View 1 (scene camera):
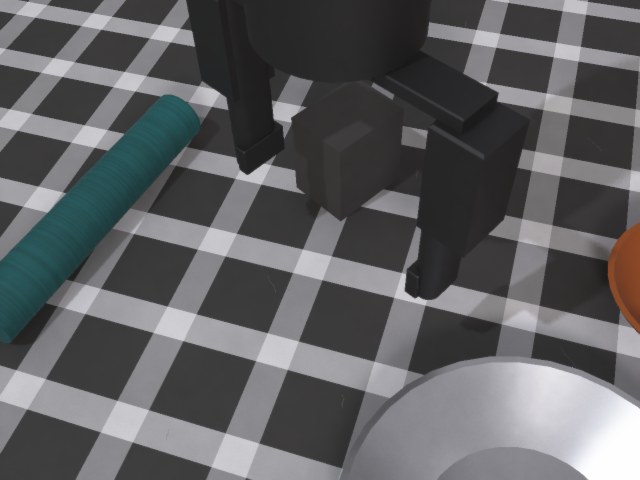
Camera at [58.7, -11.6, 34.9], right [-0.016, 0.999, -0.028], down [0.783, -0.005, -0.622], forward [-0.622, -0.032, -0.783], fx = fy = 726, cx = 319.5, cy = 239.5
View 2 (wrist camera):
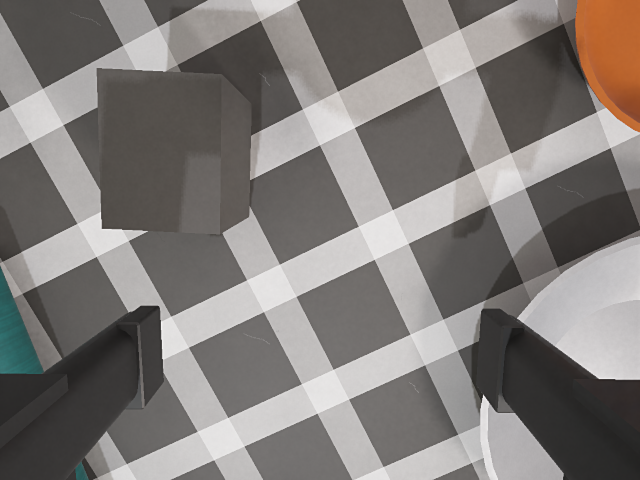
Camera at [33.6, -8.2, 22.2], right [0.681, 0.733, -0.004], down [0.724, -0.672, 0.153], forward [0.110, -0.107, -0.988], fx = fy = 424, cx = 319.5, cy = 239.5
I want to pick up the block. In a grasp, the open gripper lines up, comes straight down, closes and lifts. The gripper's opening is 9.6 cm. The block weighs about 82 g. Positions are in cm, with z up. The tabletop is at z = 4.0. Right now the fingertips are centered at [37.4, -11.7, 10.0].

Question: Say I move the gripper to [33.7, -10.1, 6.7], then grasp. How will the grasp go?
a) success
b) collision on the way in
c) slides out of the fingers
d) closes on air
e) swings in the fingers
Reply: b

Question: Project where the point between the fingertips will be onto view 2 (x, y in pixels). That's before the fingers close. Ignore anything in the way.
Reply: [284, 211]

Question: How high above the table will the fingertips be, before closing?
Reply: 2.7 cm

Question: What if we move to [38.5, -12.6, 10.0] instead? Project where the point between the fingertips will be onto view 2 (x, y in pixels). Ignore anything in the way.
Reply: [324, 389]
